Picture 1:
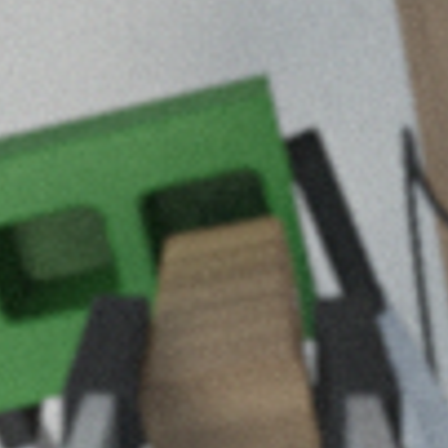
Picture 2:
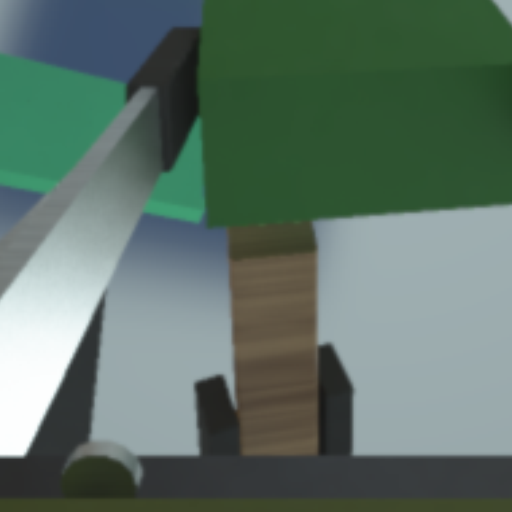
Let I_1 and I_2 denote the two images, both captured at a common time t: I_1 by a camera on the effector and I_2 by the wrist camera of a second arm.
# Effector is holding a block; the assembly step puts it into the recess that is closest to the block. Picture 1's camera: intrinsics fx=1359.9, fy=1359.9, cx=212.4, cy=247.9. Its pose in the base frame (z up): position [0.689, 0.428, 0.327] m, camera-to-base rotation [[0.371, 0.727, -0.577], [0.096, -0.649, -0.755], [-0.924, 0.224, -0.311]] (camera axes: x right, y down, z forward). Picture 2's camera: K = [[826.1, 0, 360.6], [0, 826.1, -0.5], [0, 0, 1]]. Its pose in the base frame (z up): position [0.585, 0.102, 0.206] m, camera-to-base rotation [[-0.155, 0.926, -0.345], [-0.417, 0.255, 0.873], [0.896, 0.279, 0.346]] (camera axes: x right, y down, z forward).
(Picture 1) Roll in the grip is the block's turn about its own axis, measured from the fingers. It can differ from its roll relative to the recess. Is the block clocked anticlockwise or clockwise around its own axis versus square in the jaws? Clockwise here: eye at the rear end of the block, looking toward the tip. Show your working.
Across its tip, its midline runs from [174, 282] to [290, 260]
Square in the fingers, that would run from [172, 271] to [291, 271]
So it's rolled about 12° anticlockwise
Answer: anticlockwise
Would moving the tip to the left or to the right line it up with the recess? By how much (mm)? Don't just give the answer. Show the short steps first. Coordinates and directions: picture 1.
Tip at [232, 271], recess at [209, 230]
Gap along the axis ≈ 16.8 mm
Pushed straight in, it lands at [232, 244]
Its miss has a component of 22.4 px to the right
Scale that way ≈ 6.13 px/mm
Offset = 22.4 / 6.13 = 3.7 mm
Answer: left, 3.7 mm
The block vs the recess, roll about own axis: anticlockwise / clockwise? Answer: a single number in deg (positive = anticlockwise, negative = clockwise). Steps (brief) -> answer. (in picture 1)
Across its tip, its midline runs from [174, 282] to [290, 260]
Matched to the recess, that would run from [174, 284] to [290, 258]
So it's rolled about 2° clockwise
Answer: -2
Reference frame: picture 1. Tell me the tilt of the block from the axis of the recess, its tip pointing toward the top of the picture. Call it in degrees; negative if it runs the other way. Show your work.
Tip at [232, 271]
50 mm back along its center line: [231, 384]
If it were straight, that would be at [231, 384]
The difference has a component of 0.0 px toward the top of the picture
At about 8.16 px/mm, that's 0.0 / 8.16 = 0.0 mm
Its rear end leans asin(0.0 / 50) = 0° that way
Answer: 0
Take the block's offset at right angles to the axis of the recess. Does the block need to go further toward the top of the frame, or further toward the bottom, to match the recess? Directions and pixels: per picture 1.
Further toward the top
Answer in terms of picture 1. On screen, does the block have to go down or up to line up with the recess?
Up
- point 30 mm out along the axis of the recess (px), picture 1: [206, 279]
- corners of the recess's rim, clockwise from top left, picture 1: [135, 195], [260, 165], [283, 264], [160, 292]
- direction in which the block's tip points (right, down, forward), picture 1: [0.02, -0.25, 0.97]
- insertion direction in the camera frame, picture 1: [0.02, -0.25, 0.97]
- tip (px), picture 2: [271, 234]
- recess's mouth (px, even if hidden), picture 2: [283, 154]
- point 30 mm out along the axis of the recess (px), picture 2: [285, 273]
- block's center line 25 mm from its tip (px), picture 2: [273, 328]
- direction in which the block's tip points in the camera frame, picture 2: [0.02, -0.93, -0.37]
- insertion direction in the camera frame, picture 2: [0.02, -0.93, -0.37]
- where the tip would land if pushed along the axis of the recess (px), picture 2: [269, 164]
